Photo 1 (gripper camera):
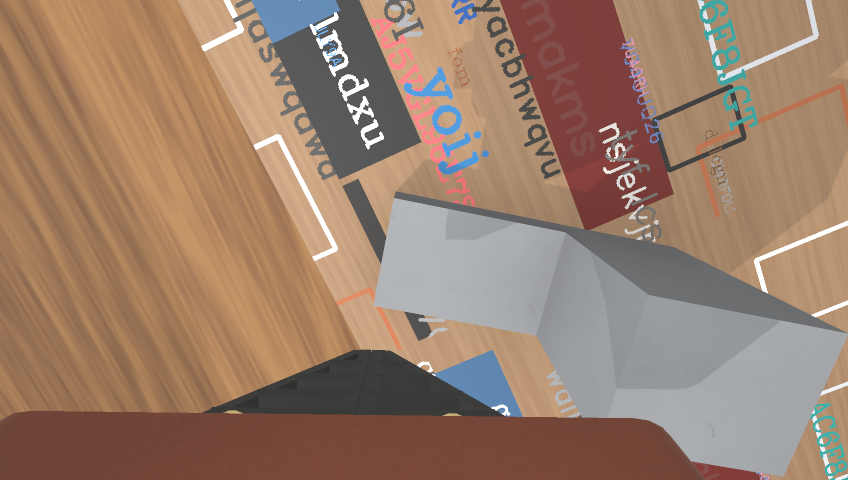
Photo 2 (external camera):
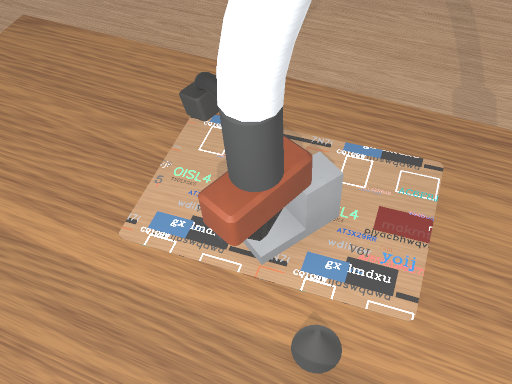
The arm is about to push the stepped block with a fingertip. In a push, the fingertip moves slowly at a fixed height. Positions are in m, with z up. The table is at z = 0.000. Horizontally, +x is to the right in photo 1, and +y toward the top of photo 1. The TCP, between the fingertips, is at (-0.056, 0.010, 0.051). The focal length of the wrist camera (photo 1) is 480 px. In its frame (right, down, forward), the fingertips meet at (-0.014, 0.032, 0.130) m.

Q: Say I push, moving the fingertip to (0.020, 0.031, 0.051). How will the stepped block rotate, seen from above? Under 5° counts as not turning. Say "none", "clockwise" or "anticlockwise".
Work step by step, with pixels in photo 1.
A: The push goes from (371, 358) to (656, 283).
In photo 1, it goes mostly right.
The center of mass is at (603, 310). Projected to the push's height, it's at (631, 338).
The push's line passes above the center of mass.
Pushing right, above the center of mass, turns it clockwise.
Answer: clockwise

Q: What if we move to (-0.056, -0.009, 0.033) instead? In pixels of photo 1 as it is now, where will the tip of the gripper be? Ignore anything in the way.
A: (378, 388)

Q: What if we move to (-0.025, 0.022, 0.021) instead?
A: (472, 282)

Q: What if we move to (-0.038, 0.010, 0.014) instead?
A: (433, 306)
